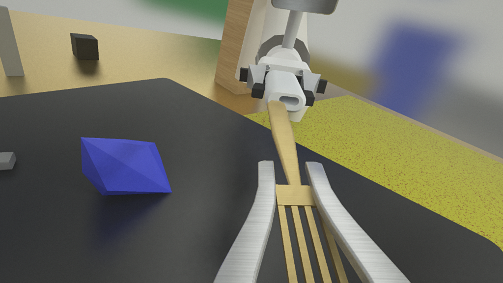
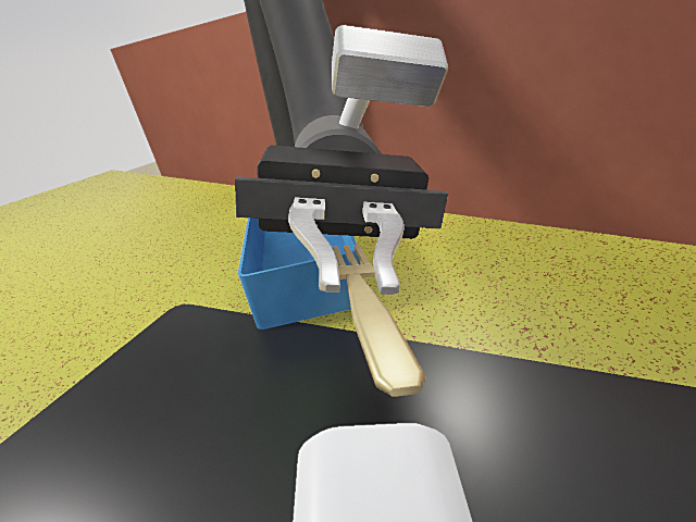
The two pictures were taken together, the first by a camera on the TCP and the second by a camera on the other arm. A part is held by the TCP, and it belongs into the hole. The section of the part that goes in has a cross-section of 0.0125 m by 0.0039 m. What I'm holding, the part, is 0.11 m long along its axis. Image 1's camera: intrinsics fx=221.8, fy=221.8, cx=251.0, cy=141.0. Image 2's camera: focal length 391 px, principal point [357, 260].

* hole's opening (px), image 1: [289, 100]
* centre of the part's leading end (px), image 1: [275, 101]
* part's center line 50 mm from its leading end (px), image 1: [287, 151]
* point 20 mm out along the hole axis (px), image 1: [291, 111]
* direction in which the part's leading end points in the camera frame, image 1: [-0.04, -0.65, 0.76]
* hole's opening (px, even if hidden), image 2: [362, 442]
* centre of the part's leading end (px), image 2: [405, 391]
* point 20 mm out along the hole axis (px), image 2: [356, 370]
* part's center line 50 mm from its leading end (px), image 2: [363, 299]
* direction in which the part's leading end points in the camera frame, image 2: [0.18, 0.33, -0.93]
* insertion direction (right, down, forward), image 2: [0.06, 0.49, -0.87]
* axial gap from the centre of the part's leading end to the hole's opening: 11.4 mm
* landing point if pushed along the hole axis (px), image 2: [415, 434]
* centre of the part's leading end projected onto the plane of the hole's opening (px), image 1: [274, 96]
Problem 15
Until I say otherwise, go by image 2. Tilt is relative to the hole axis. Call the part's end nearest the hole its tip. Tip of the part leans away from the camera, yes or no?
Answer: No
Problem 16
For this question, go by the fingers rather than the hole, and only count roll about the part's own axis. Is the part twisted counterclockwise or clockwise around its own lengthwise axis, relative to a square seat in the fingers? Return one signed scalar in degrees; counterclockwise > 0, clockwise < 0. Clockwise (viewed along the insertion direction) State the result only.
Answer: -5
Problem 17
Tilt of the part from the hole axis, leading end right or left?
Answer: right
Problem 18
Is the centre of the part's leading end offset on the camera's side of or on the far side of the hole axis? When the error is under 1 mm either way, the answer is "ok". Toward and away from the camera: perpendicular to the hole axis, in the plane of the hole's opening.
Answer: ok
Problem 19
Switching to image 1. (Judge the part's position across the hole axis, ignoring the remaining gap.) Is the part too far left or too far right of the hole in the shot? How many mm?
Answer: Left, 9.6 mm
